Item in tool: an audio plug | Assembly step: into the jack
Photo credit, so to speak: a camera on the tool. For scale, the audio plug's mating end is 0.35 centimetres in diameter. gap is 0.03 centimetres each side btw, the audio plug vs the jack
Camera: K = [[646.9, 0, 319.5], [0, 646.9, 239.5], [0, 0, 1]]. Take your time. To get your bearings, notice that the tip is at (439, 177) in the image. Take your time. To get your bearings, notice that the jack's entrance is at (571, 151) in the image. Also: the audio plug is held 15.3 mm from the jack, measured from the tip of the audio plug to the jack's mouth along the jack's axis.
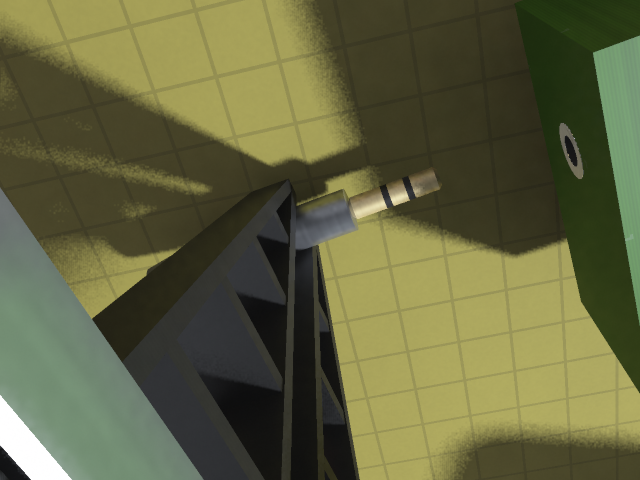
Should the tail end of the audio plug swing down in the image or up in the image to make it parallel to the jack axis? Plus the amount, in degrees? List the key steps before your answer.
Tip at (439, 177)
20 mm back along its center line: (313, 222)
If it were straight, that would be at (313, 221)
The difference has a component of 1.9 px down in the image
At about 6.54 px/mm, that's 1.9 / 6.54 = 0.3 mm
Its tail end leans asin(0.3 / 20) = 1° that way, so its tip points up in the image
Answer: 1° up
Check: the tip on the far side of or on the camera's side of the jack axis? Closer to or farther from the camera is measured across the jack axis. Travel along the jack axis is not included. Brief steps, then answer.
Tip at (439, 177), jack at (571, 151)
Gap along the axis ≈ 15.3 mm
Pushed straight in, it lands at (541, 141)
Its miss has a component of 24.9 px away from the camera
Scale that way ≈ 1.68 px/mm
Offset = 24.9 / 1.68 = 14.8 mm
Answer: Far side
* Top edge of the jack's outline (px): (565, 135)
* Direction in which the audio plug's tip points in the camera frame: [0.93, -0.33, -0.17]
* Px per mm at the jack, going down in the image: 8.2
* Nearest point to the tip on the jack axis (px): (449, 192)
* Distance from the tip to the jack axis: 15.0 mm
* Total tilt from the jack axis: 1°
